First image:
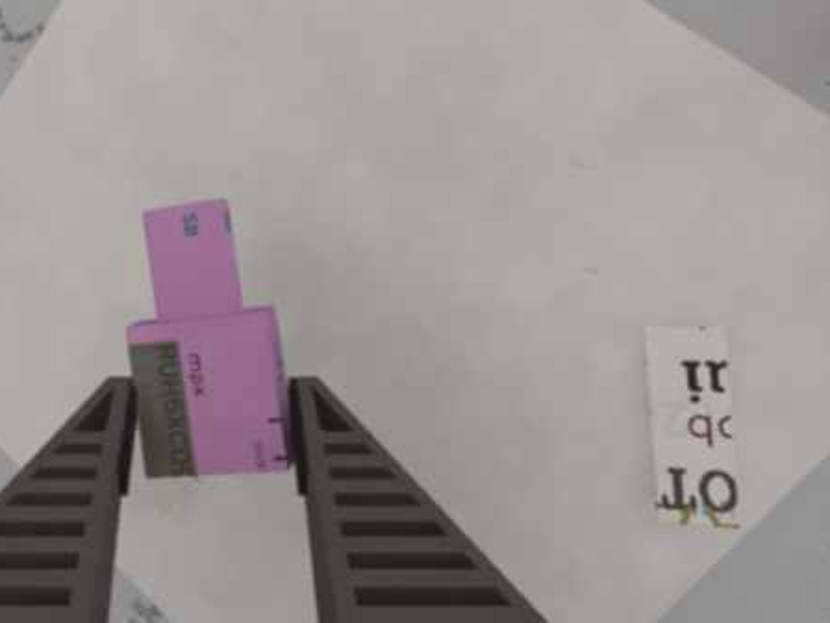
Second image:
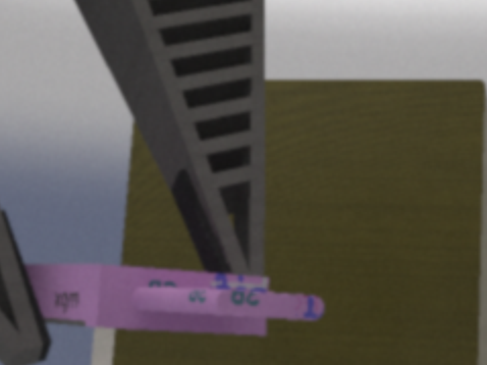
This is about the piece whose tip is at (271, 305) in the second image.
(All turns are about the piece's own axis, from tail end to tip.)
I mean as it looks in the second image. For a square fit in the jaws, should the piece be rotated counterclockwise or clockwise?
counterclockwise
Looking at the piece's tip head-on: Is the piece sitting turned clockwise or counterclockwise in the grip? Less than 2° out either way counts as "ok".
clockwise
